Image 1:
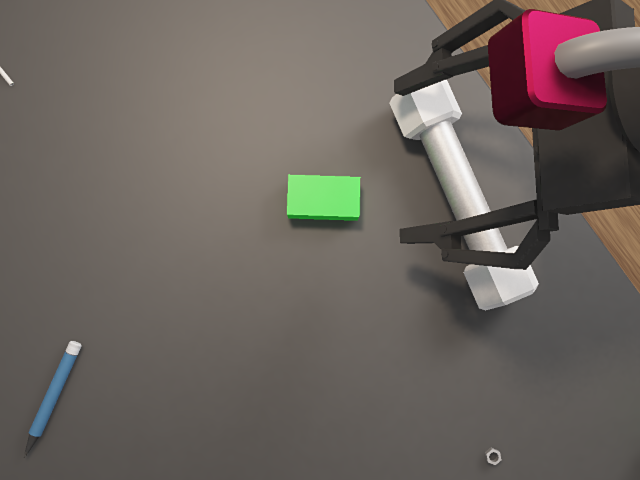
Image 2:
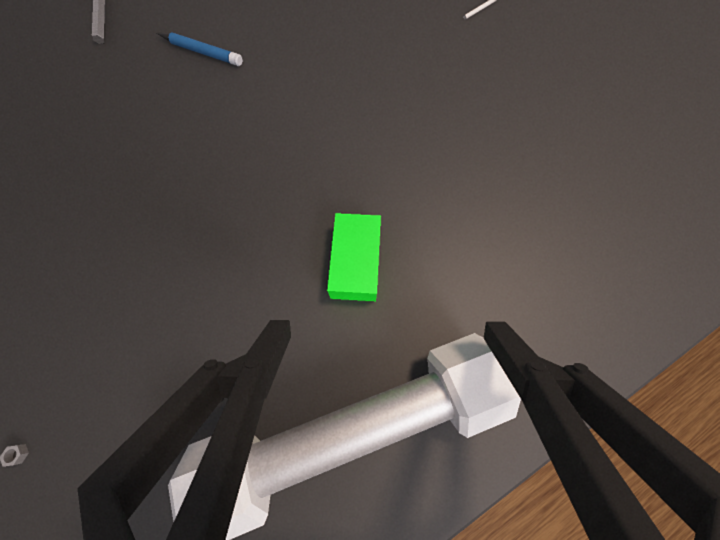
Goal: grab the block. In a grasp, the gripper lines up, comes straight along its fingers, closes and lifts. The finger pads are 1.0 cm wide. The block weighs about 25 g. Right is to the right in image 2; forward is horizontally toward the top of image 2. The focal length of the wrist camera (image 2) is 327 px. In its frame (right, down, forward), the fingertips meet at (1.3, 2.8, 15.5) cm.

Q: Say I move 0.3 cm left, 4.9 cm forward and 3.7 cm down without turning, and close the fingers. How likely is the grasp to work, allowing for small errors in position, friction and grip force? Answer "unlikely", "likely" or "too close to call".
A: likely

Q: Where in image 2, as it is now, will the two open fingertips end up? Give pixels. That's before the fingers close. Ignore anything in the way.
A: (303, 260) and (449, 261)

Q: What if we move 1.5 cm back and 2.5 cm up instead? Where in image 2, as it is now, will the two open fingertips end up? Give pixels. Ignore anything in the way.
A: (273, 356) and (511, 358)

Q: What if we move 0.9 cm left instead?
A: (270, 329) and (464, 330)

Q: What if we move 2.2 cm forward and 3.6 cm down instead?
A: (306, 301) and (458, 302)

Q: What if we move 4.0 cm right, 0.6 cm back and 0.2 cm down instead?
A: (373, 343) and (569, 344)

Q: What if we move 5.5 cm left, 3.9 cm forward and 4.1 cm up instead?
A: (138, 215) and (367, 215)

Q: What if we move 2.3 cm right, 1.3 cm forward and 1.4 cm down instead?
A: (340, 308) and (515, 309)
